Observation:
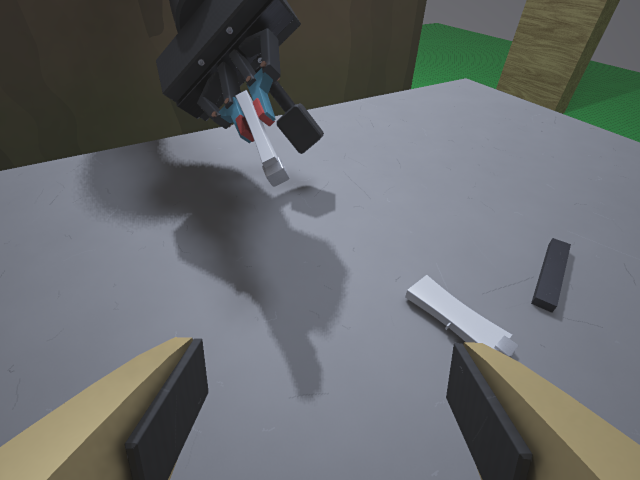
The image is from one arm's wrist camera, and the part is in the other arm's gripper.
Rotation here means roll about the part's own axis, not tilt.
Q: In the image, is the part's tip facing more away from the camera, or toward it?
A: Toward
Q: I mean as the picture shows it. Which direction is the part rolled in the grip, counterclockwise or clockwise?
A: Clockwise
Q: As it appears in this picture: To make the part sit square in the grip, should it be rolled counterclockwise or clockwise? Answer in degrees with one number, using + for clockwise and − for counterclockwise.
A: -20
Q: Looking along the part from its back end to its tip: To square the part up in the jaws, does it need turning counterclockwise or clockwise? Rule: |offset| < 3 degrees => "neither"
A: Clockwise
